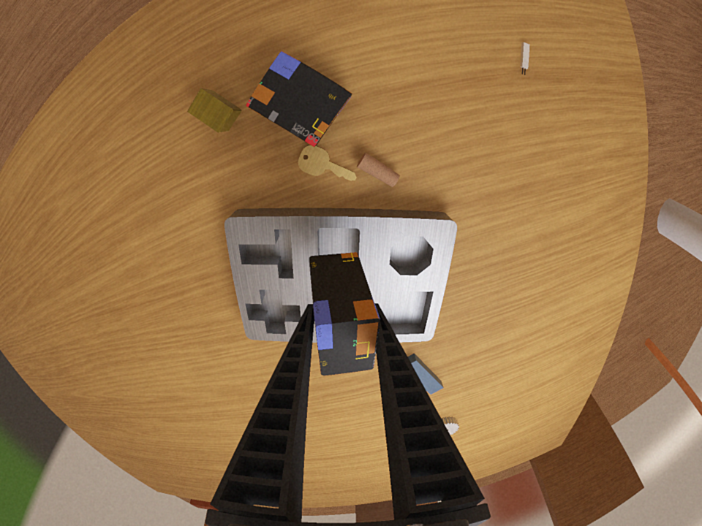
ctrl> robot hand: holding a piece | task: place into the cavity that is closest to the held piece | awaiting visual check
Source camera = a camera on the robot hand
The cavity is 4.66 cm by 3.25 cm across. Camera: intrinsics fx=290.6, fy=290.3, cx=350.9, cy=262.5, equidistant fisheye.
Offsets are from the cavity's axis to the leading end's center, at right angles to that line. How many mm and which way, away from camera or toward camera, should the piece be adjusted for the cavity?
2.5 mm away from the camera.

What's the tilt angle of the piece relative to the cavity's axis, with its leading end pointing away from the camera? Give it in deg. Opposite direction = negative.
-8

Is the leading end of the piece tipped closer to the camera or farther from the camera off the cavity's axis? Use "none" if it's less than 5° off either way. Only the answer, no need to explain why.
closer

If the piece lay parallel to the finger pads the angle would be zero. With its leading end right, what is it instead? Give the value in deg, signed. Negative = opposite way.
-8

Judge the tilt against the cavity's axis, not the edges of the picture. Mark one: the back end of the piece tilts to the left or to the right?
right

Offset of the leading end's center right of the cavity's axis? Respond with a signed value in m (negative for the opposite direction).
-0.0025

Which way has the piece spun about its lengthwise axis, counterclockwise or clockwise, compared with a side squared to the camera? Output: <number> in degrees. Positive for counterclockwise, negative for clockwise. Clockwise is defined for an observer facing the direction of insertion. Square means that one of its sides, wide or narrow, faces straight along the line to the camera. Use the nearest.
-7

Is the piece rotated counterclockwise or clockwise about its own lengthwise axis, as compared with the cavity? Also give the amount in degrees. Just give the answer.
counterclockwise, 1°

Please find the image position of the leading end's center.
(334, 281)

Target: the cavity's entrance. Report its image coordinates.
(338, 255)

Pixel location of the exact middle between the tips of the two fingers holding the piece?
(343, 310)

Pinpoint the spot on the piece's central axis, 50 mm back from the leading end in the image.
(346, 341)

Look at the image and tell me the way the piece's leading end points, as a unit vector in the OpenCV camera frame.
[-0.17, -0.58, 0.79]

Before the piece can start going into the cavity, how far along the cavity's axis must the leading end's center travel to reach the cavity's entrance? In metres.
0.0439 m

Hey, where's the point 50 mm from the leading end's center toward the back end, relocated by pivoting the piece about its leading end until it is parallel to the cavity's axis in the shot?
(332, 333)

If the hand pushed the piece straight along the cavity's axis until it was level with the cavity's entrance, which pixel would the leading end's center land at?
(335, 252)
